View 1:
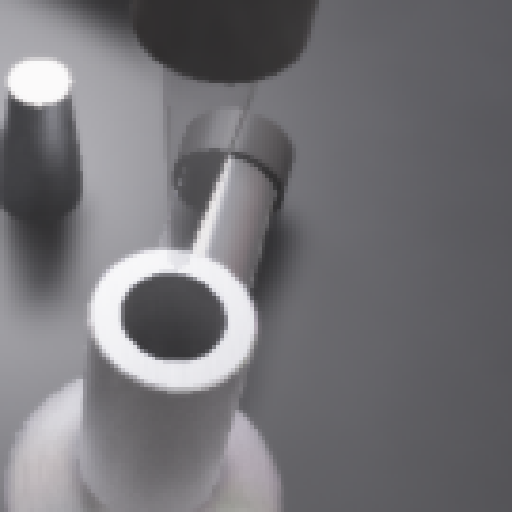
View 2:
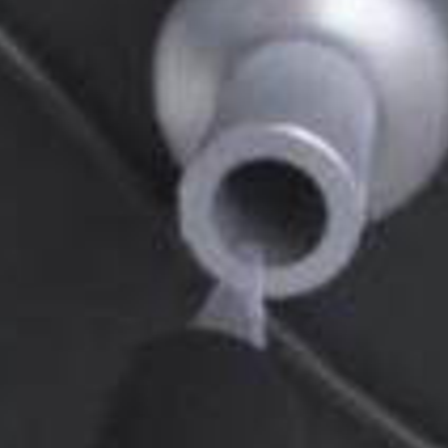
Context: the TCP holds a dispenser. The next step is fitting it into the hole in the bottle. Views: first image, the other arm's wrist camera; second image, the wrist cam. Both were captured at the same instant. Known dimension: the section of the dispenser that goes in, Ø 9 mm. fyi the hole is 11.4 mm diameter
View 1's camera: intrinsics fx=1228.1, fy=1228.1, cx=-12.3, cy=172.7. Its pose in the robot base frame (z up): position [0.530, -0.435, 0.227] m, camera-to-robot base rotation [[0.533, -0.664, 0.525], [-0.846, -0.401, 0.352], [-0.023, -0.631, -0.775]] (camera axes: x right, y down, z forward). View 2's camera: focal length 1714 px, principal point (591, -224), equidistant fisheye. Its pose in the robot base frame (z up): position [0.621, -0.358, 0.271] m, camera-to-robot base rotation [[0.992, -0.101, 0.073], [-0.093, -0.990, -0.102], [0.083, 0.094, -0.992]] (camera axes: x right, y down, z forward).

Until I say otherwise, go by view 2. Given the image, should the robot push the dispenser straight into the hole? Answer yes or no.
Yes. It's lined up and straight, so slide it straight in.
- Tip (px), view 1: (178, 261)
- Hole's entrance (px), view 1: (173, 315)
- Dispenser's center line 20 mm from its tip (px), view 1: (201, 127)
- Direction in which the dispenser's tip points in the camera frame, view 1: [0.02, 0.63, 0.77]
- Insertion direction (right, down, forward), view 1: [0.02, 0.63, 0.78]
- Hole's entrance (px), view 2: (269, 213)
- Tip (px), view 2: (250, 252)
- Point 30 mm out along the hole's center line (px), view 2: (232, 342)
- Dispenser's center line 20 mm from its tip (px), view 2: (224, 344)
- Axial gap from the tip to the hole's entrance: 1.06 cm
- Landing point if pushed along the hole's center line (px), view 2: (262, 212)
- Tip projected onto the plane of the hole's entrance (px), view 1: (168, 319)
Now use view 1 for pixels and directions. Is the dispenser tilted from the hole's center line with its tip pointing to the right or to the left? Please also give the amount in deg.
0°
